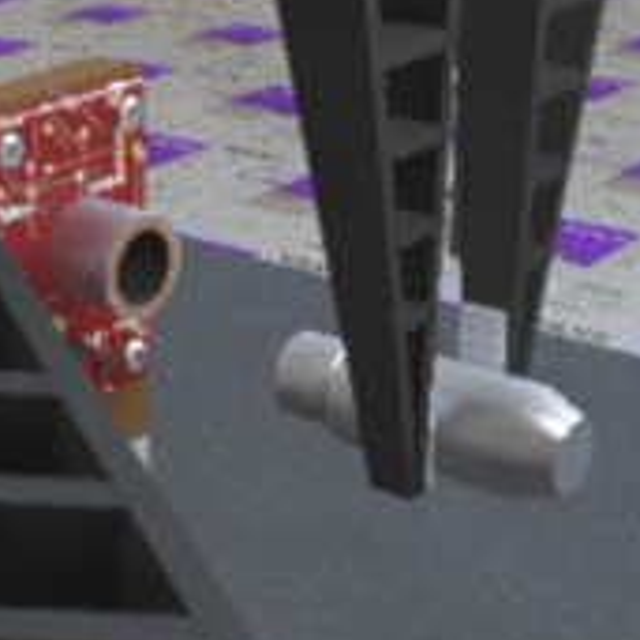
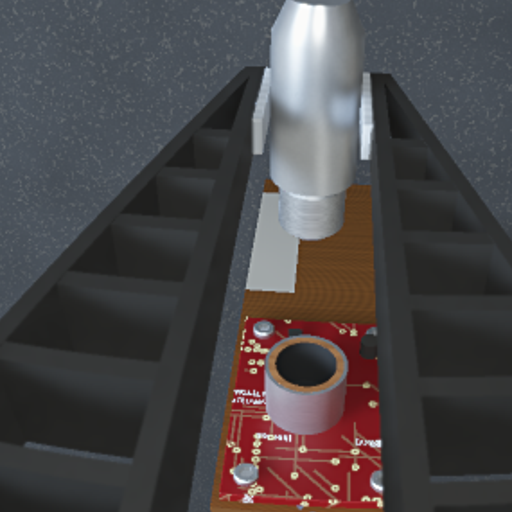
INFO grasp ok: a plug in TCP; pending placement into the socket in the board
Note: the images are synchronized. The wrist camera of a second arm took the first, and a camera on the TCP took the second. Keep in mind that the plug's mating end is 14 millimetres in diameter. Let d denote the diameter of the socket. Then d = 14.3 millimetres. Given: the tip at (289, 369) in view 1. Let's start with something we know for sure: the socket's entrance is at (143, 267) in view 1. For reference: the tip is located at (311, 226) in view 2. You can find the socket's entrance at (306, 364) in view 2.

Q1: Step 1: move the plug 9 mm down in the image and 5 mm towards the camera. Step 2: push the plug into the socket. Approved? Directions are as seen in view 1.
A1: No. That move goes the wrong way. Move the plug 9 mm up in the image and 5 mm towards the camera. Then push it straight in.
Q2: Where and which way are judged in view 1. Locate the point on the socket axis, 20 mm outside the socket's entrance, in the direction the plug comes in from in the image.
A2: (230, 293)
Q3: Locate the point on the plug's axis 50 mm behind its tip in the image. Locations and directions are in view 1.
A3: (562, 453)
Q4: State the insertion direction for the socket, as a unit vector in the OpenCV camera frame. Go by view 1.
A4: [-0.68, -0.22, 0.70]
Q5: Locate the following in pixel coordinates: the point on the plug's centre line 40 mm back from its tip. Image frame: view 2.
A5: (317, 55)
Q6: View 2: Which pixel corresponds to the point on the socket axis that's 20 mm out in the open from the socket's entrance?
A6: (308, 301)
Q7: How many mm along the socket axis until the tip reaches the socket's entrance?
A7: 32 mm
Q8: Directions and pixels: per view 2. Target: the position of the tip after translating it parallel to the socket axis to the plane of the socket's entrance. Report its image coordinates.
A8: (306, 332)
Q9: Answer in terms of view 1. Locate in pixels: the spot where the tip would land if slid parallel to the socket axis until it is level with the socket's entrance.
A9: (145, 322)
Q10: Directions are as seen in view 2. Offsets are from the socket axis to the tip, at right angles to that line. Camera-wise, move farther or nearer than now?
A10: Nearer
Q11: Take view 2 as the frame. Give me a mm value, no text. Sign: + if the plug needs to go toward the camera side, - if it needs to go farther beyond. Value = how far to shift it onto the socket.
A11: 11
